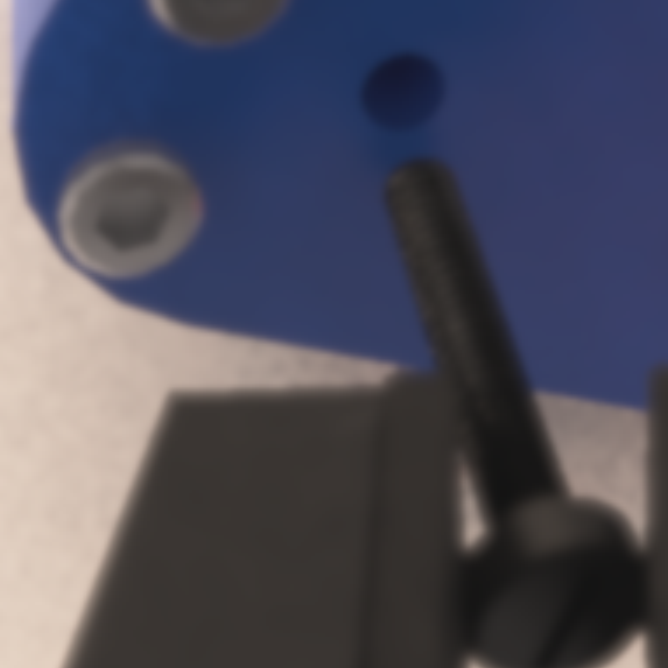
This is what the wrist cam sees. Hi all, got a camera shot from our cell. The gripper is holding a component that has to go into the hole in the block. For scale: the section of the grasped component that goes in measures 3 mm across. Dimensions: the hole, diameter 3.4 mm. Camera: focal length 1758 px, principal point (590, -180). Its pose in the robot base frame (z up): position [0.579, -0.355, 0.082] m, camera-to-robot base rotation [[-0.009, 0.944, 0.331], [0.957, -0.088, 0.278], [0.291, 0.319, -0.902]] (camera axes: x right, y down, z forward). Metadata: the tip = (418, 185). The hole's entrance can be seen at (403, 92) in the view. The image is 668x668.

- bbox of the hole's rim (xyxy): [360, 53, 446, 130]
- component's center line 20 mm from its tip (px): (554, 592)
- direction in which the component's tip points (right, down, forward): [-0.28, -0.42, 0.86]
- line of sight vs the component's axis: 38°
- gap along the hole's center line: 1.3 mm
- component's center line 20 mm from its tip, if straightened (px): (559, 535)
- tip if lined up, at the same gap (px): (410, 108)
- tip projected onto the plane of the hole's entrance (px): (411, 168)

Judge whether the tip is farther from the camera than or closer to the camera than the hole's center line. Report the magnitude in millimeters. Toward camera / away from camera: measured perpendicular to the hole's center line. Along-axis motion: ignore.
farther, 3.4 mm

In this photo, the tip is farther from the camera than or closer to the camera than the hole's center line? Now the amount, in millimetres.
farther, 3.4 mm

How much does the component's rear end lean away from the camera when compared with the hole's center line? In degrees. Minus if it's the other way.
+6

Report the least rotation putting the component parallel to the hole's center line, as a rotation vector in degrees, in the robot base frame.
[0, -6, 0]

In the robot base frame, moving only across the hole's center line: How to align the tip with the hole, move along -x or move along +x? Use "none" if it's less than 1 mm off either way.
-x

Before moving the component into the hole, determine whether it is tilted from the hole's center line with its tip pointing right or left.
right

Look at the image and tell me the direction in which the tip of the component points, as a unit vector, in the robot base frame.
[-0.11, 0.00, -0.99]

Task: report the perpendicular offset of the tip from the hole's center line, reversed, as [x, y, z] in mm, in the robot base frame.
[-3.4, -0.2, 0.0]
